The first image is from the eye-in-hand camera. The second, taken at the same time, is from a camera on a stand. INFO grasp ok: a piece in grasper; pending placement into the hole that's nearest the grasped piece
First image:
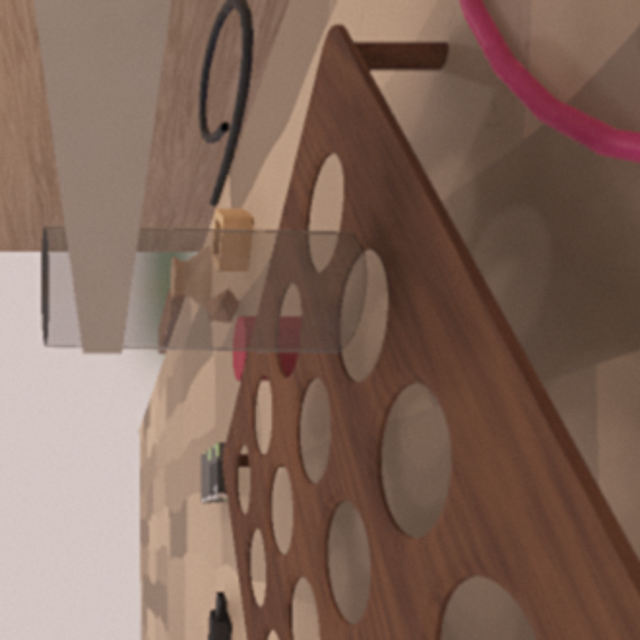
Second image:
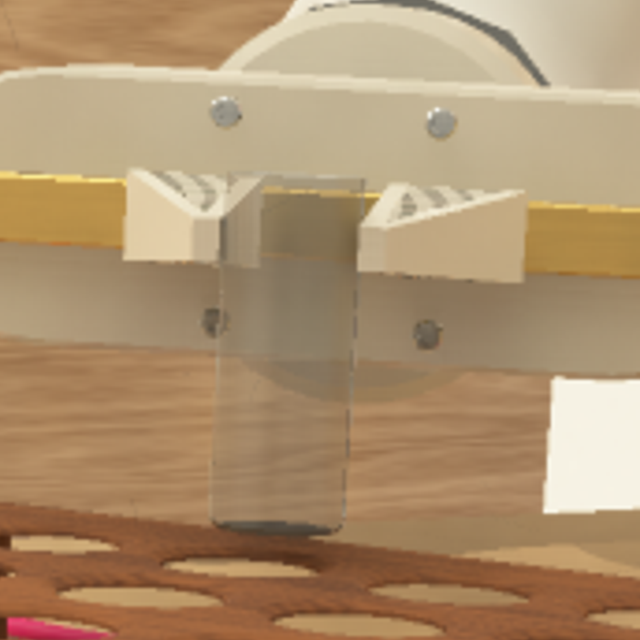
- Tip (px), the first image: (345, 293)
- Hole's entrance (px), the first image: (354, 317)
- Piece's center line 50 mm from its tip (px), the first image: (52, 287)
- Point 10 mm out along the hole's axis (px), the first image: (299, 317)
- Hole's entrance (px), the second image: (241, 561)
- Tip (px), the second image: (275, 528)
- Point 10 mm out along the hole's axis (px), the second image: (244, 493)
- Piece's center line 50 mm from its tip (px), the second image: (295, 183)
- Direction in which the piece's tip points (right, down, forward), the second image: [-0.05, 0.98, 0.18]
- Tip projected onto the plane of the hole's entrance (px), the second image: (274, 557)
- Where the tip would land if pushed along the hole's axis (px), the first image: (370, 293)
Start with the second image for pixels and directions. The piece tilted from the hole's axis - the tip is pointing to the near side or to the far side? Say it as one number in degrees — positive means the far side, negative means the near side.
-1
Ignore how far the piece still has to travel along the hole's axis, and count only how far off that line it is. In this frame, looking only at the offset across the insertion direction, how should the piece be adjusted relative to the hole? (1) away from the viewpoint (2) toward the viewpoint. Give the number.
2
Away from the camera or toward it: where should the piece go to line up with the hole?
Toward it
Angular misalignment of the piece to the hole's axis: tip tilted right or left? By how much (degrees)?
0 degrees
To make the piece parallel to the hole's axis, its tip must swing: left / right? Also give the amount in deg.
0 degrees
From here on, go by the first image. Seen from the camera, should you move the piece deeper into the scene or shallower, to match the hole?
Deeper
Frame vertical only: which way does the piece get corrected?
Toward the bottom
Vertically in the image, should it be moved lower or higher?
Lower
